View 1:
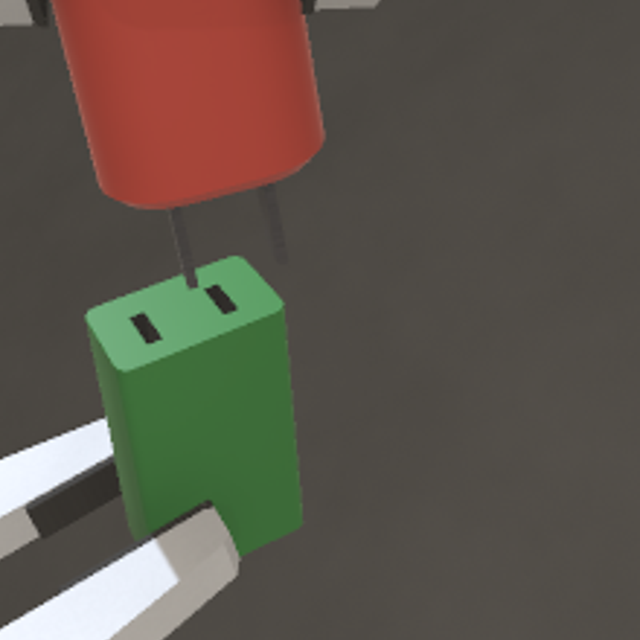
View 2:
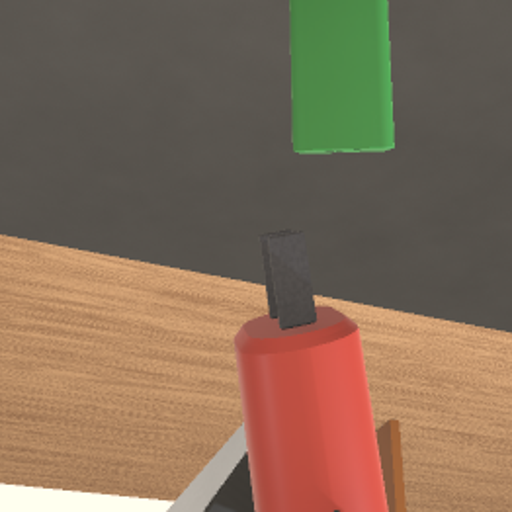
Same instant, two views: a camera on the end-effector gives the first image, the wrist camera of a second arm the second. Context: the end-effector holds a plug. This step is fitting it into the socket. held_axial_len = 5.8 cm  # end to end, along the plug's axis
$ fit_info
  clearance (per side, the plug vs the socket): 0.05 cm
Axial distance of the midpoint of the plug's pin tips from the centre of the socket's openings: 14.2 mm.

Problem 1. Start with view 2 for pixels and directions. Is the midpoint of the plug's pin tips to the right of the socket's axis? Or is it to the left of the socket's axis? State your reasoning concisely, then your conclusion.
Tip at (280, 232), socket at (339, 151)
Gap along the axis ≈ 14.2 mm
Pushed straight in, it lands at (278, 153)
Its miss has a component of 60.5 px to the left
Scale that way ≈ 5.48 px/mm
Offset = 60.5 / 5.48 = 11.0 mm
So: left

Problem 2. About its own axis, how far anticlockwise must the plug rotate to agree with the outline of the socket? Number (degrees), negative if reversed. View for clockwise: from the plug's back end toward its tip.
+14

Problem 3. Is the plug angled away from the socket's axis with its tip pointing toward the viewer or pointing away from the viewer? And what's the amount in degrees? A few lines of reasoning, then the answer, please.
If it were straight, the plug would be seen about 95° from end-on
It's seen about 93° from end-on
Its back end leans 95 - 93 = 2° toward the viewer, so its tip points away from the viewer
So: away, 2°

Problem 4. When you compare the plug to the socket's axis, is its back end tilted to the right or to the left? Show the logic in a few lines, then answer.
Tip at (280, 232)
30 mm back along its center line: (305, 409)
If it were straight, that would be at (283, 410)
The difference has a component of 22.0 px to the right
At about 5.77 px/mm, that's 22.0 / 5.77 = 3.8 mm
Its back end leans asin(3.8 / 30) = 7° that way, so its tip points to the left
So: right

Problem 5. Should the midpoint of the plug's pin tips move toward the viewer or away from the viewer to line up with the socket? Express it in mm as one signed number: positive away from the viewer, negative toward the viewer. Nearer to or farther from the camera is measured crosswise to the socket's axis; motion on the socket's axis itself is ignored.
-5.0

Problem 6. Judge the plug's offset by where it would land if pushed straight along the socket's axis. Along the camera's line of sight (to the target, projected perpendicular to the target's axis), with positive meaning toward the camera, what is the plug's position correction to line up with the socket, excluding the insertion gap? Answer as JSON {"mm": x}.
{"mm": 5.0}
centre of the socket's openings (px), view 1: (183, 313)
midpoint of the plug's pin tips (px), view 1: (234, 266)
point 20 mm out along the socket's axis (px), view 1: (167, 204)
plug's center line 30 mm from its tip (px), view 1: (191, 66)
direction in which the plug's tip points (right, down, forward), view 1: [0.20, 0.91, 0.37]
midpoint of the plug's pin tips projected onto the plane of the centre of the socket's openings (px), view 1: (243, 345)
